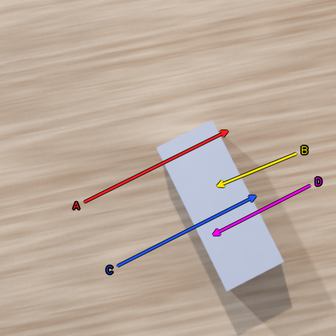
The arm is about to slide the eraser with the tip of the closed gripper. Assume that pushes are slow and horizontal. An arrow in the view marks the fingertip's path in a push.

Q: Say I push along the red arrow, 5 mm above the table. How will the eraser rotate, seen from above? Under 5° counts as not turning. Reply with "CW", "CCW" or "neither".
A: CW
